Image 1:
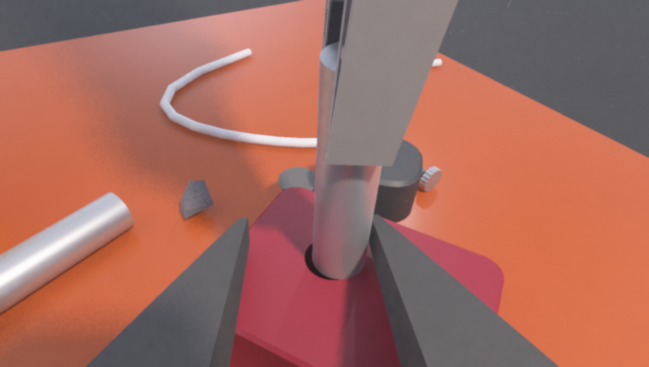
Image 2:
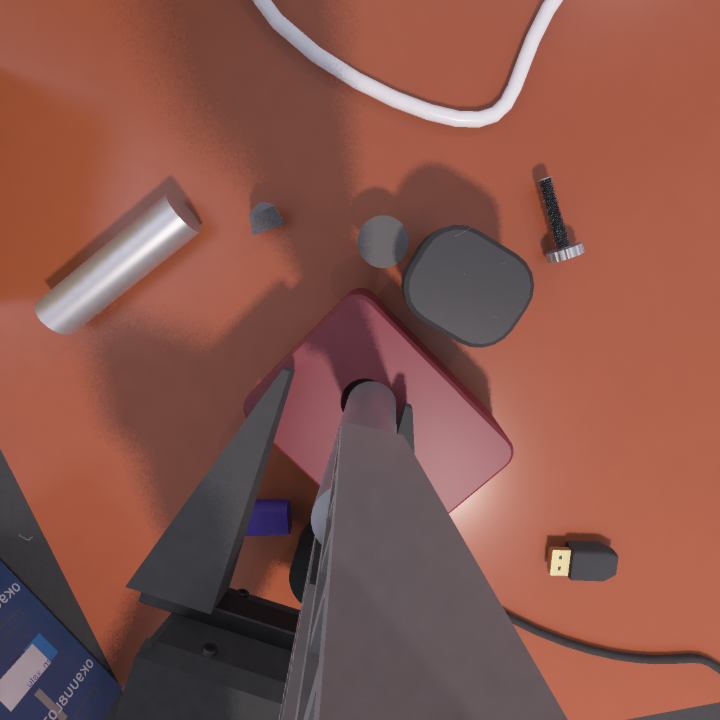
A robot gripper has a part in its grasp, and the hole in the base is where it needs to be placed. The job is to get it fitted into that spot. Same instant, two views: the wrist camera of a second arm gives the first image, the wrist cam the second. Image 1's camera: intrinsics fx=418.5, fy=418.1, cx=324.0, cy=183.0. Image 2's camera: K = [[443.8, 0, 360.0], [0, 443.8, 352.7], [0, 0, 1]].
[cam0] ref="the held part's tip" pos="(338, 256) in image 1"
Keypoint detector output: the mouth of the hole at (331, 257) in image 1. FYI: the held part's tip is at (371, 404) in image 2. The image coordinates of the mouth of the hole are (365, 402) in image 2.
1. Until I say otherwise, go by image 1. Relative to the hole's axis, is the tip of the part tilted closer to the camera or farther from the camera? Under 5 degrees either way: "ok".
ok

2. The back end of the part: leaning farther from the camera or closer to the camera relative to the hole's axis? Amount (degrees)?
closer, 1.5 degrees

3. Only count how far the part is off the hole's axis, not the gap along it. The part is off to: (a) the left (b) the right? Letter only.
b

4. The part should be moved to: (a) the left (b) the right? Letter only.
a

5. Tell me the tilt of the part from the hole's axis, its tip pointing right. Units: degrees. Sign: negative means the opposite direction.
1.1

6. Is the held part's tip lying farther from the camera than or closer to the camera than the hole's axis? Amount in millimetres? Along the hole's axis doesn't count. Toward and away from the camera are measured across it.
farther, 0.5 mm

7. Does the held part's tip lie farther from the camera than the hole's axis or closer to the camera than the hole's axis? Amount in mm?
farther, 0.5 mm

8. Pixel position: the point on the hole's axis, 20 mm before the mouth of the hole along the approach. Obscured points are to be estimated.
(336, 219)

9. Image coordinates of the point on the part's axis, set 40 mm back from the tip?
(347, 173)

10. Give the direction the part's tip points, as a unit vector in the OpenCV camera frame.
[-0.04, 0.74, 0.68]

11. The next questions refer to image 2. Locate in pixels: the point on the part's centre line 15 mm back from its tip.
(369, 419)

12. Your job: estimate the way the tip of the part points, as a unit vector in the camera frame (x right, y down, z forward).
[0.08, -0.23, 0.97]

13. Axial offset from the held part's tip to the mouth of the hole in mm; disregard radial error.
0.5 mm

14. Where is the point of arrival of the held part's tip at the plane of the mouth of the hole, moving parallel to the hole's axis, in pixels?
(371, 404)

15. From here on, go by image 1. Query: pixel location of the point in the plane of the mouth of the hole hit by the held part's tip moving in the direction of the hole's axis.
(338, 257)
